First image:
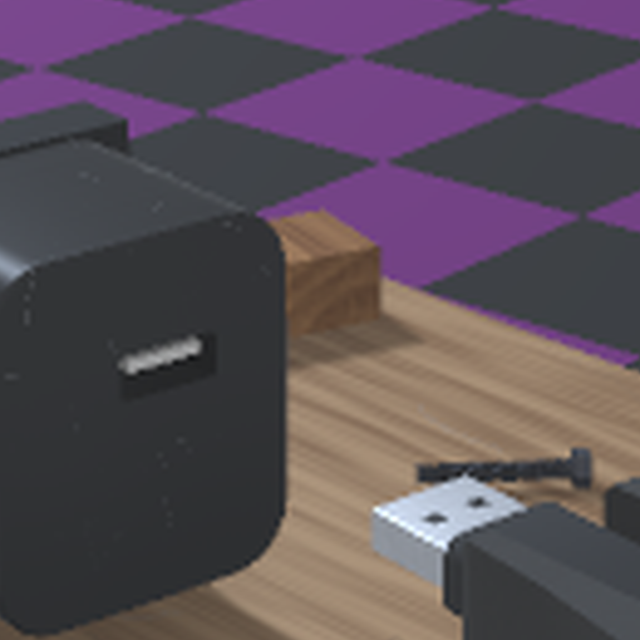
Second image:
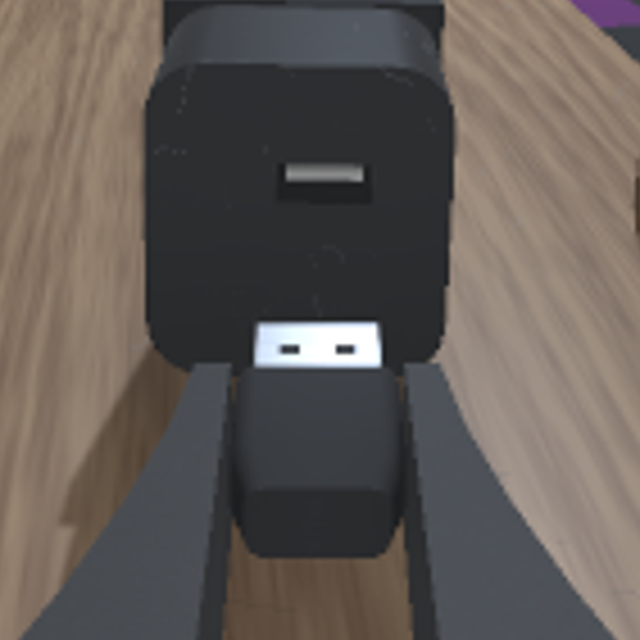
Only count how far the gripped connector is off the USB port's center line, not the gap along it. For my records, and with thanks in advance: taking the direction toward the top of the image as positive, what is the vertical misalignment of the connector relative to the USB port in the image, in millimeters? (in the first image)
-1.2 mm

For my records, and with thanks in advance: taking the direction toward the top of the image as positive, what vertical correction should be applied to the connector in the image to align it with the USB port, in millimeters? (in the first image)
+1.2 mm
